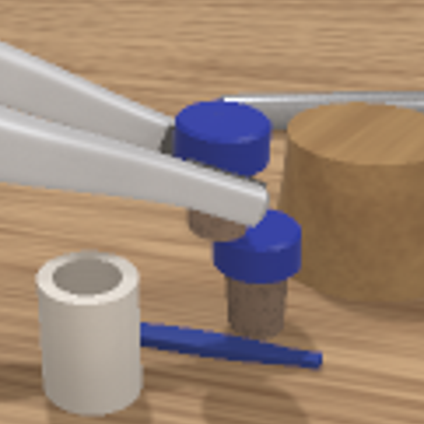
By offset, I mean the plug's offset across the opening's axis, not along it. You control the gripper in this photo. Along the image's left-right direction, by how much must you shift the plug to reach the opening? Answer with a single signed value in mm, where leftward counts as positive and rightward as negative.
+34.1 mm
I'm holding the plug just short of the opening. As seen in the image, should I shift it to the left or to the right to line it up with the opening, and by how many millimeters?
To the left, 34.1 mm
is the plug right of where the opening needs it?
yes
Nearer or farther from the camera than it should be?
farther
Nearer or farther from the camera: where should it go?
nearer
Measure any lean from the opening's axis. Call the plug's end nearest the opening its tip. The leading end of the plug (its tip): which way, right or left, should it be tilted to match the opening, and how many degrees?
Right, 2.7°
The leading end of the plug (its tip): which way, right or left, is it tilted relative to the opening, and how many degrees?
Left, 2.7°
